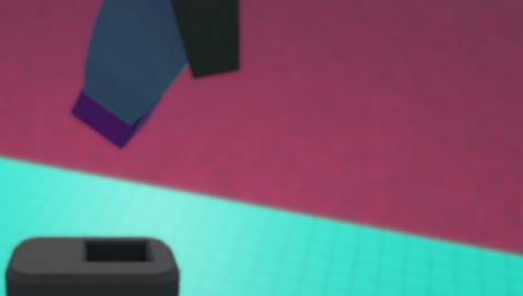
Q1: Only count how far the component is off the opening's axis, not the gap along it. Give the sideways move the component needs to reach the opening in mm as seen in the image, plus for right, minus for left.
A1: +1.7 mm
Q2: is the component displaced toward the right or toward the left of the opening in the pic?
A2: toward the left
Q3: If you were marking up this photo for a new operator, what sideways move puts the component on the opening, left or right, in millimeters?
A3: Right, 1.7 mm
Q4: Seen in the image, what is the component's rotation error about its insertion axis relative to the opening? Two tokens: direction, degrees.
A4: clockwise 22
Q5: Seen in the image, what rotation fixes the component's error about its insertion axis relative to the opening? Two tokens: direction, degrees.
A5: anticlockwise 22
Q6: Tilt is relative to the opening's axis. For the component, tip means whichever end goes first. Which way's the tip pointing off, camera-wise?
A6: Away from the camera.
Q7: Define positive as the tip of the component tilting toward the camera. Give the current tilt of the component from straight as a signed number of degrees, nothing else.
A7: -34
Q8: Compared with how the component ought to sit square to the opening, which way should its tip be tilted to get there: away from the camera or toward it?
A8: Toward it
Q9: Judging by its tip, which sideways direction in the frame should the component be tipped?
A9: Right
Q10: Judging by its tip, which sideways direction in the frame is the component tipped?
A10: Left
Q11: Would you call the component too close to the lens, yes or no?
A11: Yes
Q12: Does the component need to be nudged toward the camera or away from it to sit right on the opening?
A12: Away from it
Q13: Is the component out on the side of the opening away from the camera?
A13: No
